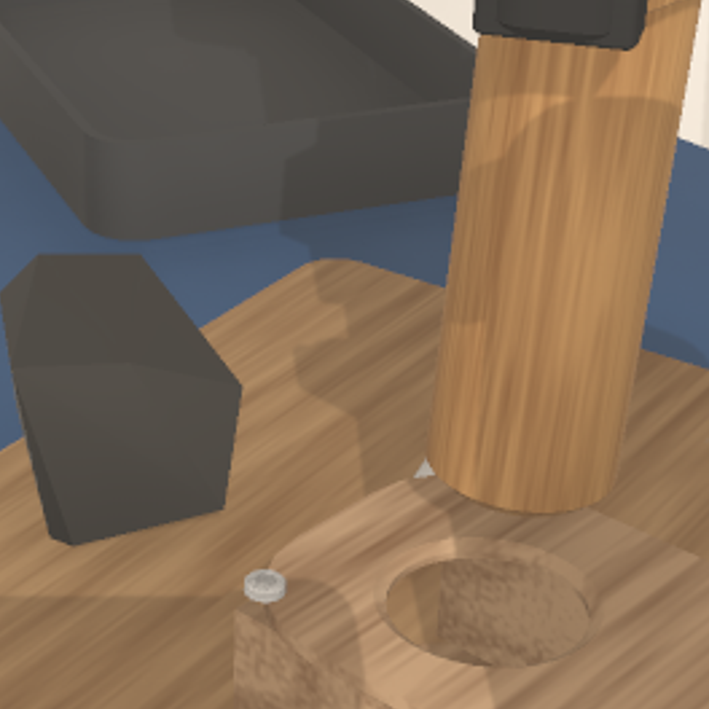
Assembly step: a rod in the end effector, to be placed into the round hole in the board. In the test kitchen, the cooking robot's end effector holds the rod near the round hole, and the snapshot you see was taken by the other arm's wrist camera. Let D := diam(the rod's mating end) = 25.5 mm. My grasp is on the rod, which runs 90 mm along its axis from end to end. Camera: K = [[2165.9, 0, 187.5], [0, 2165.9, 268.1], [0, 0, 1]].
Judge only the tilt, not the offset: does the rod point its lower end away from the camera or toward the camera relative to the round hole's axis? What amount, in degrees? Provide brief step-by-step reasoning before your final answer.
If it were straight, the rod would be seen about 60° from end-on
It's seen about 59° from end-on
Its top leans 60 - 59 = 1° toward the camera, so its lower end points away from the camera
So: Away, 1°
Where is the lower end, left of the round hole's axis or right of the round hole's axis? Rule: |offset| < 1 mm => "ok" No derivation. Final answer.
Right
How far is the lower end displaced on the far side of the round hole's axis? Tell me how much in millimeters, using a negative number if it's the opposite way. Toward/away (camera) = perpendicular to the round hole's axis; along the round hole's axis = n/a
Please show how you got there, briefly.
Lower end at (518, 472), round hole at (487, 599)
Gap along the axis ≈ 11.6 mm
Pushed straight in, it lands at (512, 546)
Its miss has a component of 55.5 px away from the camera
Scale that way ≈ 4.14 px/mm
Offset = 55.5 / 4.14 = 13.4 mm
So: 13.4
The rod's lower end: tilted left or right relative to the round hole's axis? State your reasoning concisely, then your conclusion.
Lower end at (518, 472)
50 mm back along its center line: (571, 127)
If it were straight, that would be at (549, 123)
The difference has a component of 23.0 px right
At about 8.23 px/mm, that's 23.0 / 8.23 = 2.8 mm
Its top leans asin(2.8 / 50) = 3° that way, so its lower end points left
So: Left
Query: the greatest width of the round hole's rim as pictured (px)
205 px
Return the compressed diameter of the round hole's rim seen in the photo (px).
113 px
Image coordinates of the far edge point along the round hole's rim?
(492, 545)
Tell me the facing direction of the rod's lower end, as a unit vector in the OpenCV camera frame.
[-0.06, 0.89, 0.45]
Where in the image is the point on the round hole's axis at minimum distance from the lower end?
(494, 524)
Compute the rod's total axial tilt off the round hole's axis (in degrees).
3°
